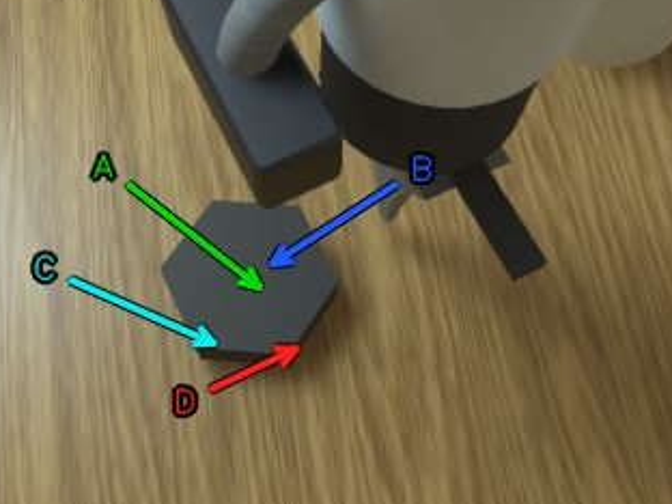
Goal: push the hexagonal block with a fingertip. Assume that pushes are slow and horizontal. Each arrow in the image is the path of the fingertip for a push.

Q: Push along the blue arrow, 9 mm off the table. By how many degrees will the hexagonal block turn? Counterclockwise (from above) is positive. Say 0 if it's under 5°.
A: 0
